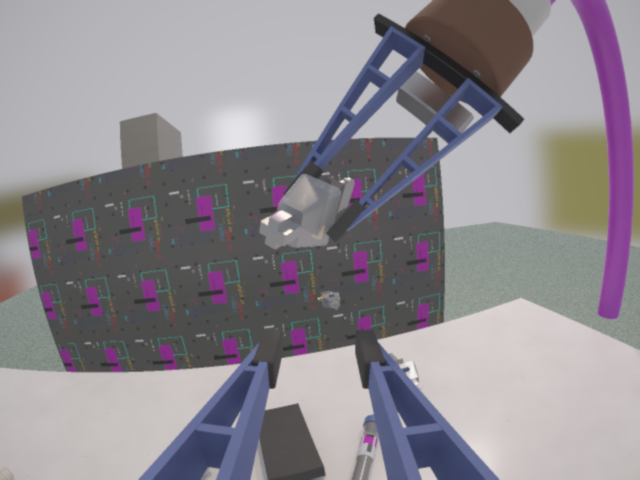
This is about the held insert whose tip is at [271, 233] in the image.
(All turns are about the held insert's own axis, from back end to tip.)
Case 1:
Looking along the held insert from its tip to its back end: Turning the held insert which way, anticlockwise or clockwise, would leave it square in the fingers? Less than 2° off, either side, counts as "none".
clockwise
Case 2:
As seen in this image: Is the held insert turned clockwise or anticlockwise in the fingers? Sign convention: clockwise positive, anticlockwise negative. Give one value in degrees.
-19
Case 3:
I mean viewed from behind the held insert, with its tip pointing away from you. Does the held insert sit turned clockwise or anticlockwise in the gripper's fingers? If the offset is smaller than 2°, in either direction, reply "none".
clockwise
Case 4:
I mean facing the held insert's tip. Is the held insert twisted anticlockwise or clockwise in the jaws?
anticlockwise
